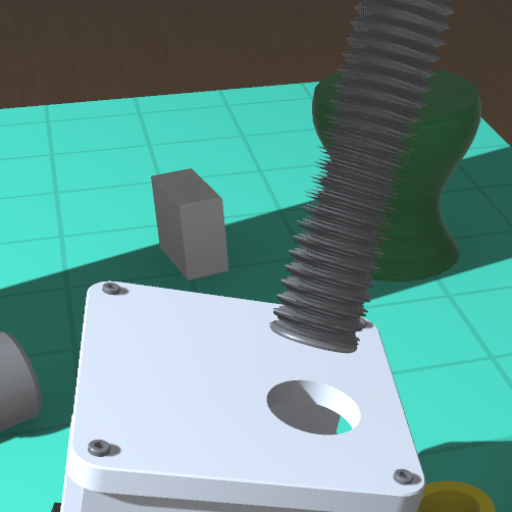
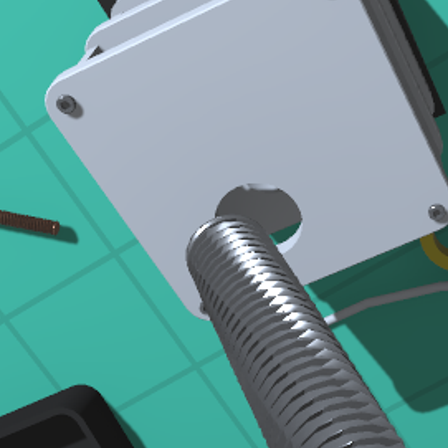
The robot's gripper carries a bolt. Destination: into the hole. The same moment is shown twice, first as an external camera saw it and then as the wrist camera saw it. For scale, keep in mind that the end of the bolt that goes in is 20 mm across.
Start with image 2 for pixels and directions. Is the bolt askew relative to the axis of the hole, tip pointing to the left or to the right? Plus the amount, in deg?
Left, 19.1°

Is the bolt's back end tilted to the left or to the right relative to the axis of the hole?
Right

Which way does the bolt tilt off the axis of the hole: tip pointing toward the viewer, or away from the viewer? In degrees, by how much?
Away, 7.5°

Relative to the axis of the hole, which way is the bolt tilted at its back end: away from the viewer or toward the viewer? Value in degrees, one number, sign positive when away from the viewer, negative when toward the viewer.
-7.5

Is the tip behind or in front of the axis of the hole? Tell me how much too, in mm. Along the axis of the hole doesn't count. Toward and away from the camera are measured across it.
In front, 1.5 mm

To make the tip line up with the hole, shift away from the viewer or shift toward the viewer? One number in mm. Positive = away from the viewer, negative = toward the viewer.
1.5
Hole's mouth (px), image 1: (314, 406)
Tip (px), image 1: (312, 340)
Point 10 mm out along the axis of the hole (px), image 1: (323, 369)
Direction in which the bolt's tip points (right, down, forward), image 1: [-0.28, 0.95, 0.17]
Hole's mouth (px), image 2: (258, 221)
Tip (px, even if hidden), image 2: (228, 251)
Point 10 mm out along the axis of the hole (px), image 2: (255, 242)
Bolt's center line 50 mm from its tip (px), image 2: (293, 371)
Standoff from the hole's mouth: 19.1 mm
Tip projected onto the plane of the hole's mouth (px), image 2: (236, 212)
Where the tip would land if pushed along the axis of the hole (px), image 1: (294, 413)

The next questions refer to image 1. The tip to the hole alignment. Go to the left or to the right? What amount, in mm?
Right, 3.8 mm

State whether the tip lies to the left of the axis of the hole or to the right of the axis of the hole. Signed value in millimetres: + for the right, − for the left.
-3.8
